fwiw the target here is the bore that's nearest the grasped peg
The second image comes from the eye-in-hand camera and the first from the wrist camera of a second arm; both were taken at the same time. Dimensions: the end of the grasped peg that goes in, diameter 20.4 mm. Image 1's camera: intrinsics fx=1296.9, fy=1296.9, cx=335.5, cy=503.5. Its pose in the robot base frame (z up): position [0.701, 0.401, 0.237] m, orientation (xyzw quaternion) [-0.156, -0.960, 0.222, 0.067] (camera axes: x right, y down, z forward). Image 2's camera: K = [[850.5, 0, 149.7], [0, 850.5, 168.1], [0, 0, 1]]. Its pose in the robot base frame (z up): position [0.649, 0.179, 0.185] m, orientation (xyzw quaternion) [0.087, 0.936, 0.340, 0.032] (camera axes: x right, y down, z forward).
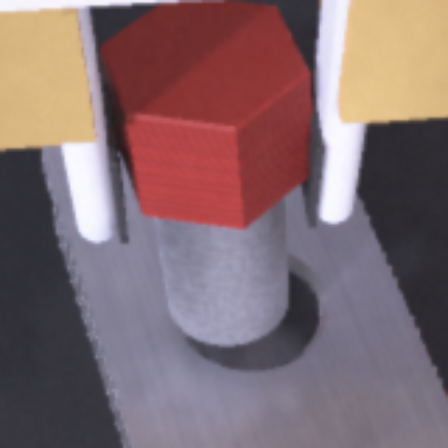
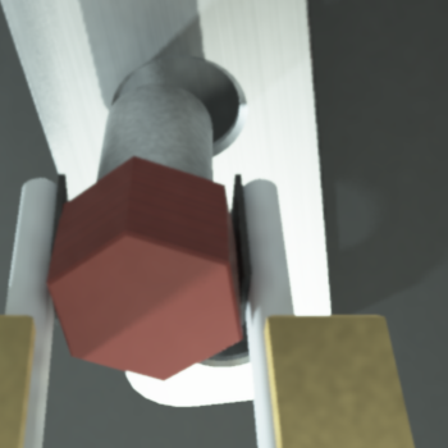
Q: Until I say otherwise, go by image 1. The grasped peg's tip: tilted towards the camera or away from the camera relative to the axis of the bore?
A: Towards
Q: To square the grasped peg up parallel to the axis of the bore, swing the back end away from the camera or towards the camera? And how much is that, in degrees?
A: Towards, 5 degrees
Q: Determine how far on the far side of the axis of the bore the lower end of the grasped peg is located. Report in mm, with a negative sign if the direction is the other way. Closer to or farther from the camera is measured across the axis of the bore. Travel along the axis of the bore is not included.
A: -1.5
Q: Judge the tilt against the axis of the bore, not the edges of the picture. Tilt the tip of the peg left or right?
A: Left
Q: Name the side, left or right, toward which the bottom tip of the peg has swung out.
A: right
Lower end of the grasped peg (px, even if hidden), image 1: (229, 306)
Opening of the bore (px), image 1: (251, 306)
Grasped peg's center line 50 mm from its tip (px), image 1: (204, 67)
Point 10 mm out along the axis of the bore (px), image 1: (251, 271)
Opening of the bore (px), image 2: (179, 113)
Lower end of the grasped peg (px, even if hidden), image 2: (159, 125)
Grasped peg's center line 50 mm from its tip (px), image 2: (146, 305)
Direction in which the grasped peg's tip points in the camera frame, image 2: [0.04, -0.56, 0.83]
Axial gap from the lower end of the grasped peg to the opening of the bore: 2.3 mm
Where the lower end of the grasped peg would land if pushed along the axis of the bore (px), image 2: (158, 117)
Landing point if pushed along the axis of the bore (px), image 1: (229, 313)
